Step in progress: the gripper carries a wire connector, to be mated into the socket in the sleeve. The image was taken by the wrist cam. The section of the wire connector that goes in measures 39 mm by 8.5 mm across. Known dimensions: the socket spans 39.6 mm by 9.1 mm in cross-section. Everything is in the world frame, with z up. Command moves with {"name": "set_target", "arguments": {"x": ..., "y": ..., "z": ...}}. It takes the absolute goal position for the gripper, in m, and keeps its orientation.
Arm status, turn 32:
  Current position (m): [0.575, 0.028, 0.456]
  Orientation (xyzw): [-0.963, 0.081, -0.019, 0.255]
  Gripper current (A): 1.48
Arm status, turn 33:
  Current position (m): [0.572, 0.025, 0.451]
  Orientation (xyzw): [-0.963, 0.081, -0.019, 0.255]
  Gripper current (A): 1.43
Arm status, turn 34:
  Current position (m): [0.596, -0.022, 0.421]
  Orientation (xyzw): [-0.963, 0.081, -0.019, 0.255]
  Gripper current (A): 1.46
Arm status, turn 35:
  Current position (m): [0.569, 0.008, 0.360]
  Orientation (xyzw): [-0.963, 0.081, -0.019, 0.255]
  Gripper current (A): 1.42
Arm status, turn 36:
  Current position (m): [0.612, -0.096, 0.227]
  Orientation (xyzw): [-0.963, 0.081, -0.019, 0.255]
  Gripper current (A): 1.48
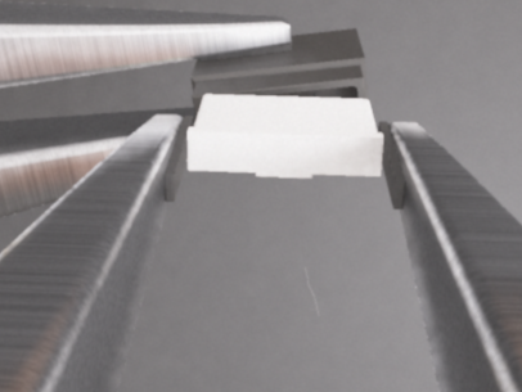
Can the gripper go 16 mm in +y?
{"name": "set_target", "arguments": {"x": 0.612, "y": -0.080, "z": 0.227}}
